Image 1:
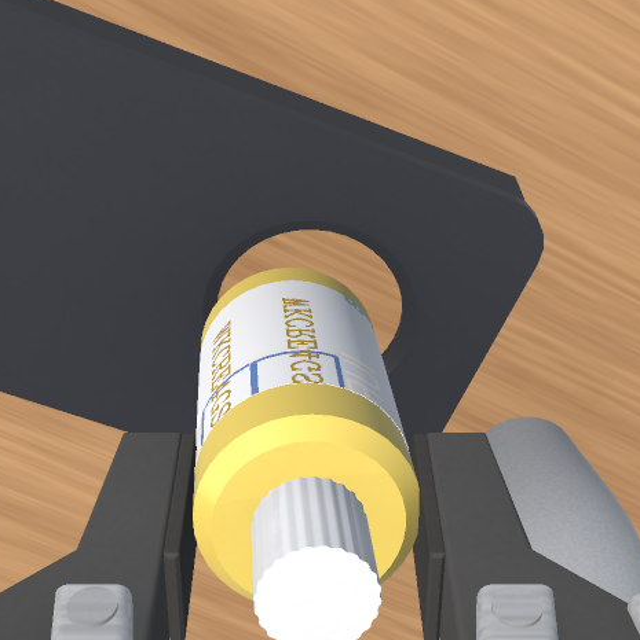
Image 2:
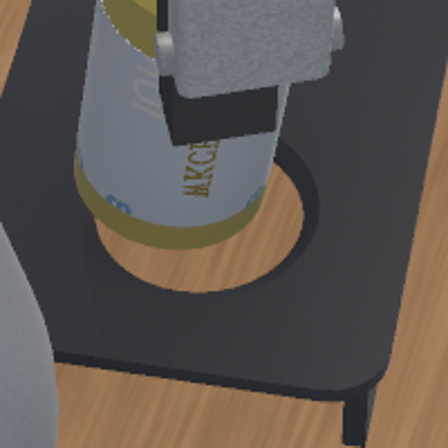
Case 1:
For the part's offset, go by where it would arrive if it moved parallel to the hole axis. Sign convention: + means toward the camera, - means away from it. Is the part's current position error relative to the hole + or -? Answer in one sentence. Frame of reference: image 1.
The error is -.

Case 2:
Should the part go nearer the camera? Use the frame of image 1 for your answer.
Yes

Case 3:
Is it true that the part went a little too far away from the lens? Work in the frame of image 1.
Yes

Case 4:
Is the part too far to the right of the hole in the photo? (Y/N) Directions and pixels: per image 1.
N

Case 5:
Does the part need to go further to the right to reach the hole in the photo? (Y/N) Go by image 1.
Y

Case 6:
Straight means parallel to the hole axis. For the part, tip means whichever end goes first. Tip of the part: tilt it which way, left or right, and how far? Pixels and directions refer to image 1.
4° to the right

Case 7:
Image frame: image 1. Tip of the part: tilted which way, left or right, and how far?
4° to the left

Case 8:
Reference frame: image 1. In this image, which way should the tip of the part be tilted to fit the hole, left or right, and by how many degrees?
Right, 4 degrees

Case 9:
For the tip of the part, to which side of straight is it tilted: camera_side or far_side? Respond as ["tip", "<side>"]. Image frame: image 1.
["tip", "far_side"]

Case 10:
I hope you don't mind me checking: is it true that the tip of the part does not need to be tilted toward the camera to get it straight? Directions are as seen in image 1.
No

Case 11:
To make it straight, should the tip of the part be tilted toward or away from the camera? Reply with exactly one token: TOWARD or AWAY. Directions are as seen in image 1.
TOWARD
